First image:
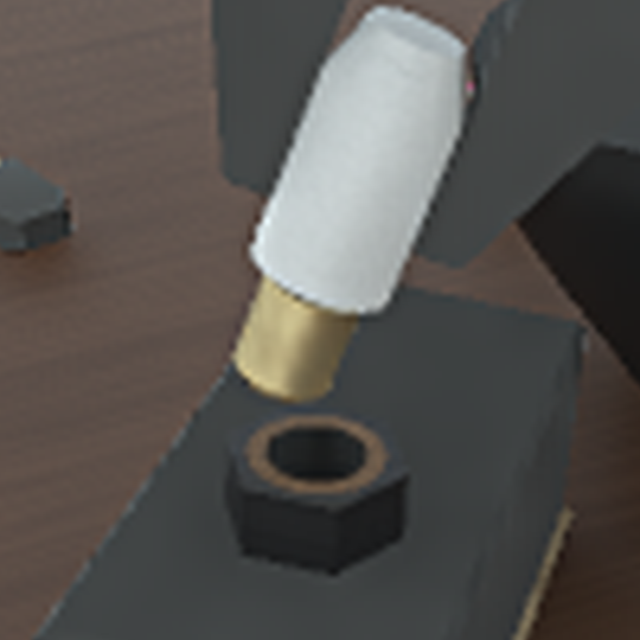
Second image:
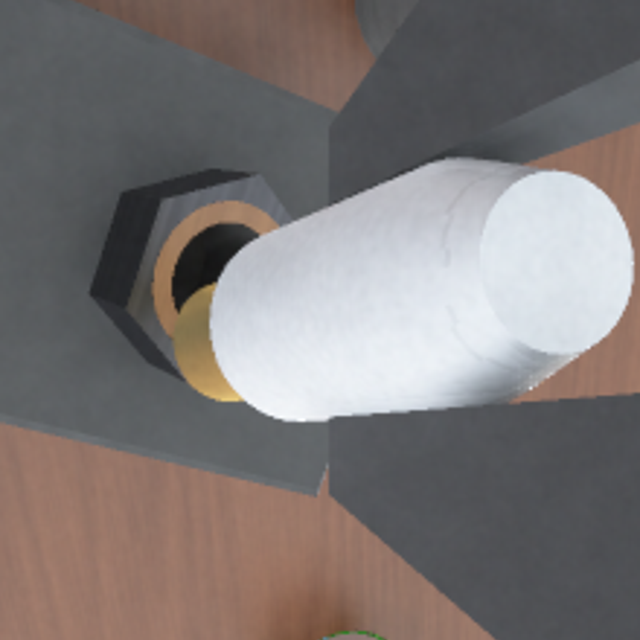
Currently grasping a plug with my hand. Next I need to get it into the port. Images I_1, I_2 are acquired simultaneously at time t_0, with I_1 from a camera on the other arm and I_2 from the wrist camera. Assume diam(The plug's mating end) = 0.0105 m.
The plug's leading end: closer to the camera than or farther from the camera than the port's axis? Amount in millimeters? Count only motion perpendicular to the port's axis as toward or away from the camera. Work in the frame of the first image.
farther, 3.5 mm

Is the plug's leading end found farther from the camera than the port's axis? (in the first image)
yes

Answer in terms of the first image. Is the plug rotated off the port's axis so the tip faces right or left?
left

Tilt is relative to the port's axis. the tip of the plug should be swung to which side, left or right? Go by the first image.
right

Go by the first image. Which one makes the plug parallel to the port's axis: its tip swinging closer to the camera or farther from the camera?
farther

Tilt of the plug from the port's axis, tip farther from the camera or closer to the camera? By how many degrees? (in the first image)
closer, 4 deg
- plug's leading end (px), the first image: (276, 383)
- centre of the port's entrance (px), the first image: (317, 453)
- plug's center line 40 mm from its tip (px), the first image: (412, 46)
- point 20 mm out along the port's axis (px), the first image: (323, 293)
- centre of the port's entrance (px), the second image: (223, 280)
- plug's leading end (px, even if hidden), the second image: (221, 343)
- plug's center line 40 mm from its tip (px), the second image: (537, 267)
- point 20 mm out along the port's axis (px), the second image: (350, 319)
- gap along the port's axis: 6.5 mm
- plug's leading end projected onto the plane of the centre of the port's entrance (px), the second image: (187, 329)
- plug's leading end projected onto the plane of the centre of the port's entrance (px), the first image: (275, 433)
